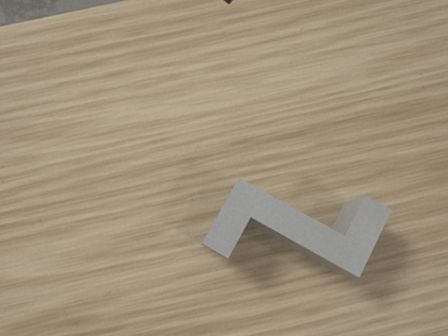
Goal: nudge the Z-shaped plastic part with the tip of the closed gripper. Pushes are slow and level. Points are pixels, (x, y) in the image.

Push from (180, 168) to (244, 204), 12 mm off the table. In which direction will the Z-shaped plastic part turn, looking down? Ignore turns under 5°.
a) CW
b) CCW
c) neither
c
